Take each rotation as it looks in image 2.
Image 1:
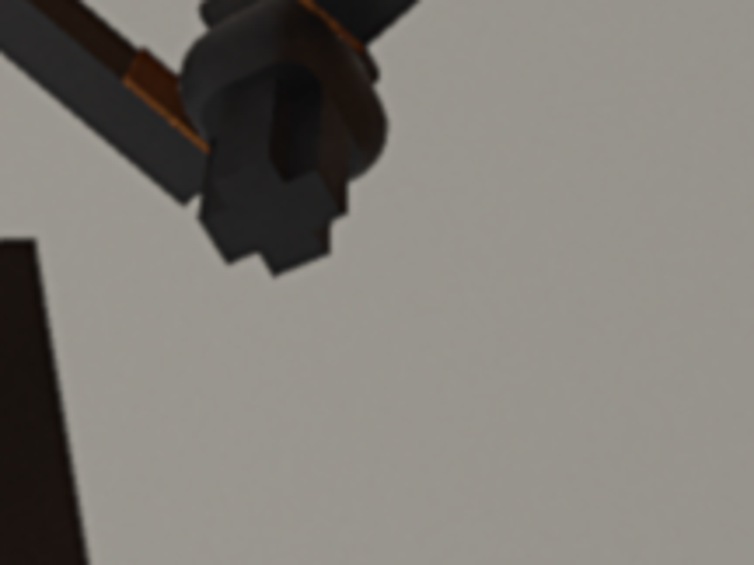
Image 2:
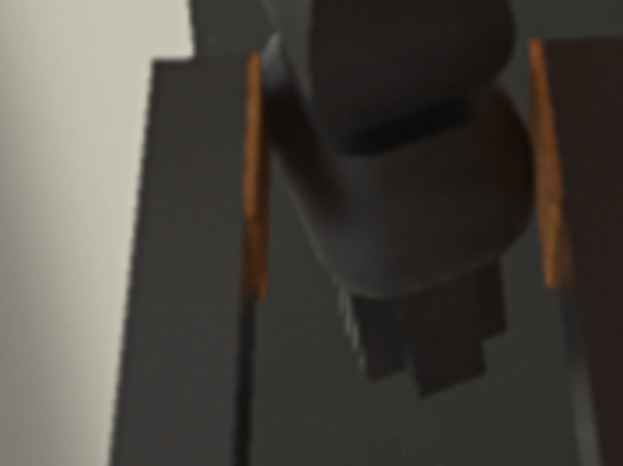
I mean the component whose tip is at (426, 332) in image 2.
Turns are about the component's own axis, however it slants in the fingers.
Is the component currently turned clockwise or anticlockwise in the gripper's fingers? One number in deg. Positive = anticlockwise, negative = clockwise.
+19
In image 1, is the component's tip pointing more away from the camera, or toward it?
toward
